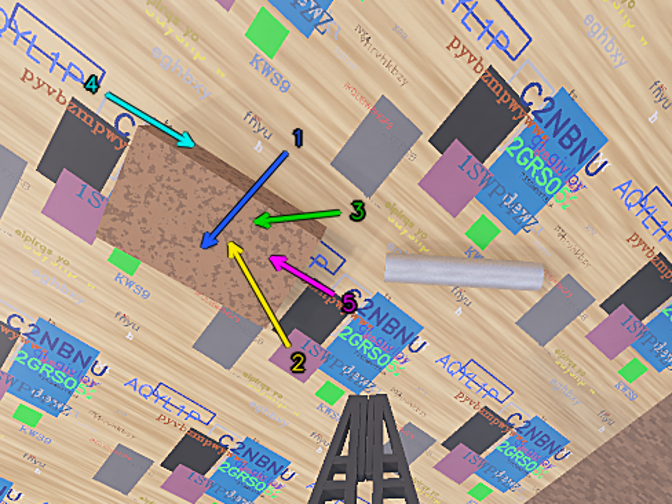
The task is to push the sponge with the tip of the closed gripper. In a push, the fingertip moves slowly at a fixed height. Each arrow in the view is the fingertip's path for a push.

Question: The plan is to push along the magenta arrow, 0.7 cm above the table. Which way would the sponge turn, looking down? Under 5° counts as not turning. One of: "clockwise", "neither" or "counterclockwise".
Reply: neither
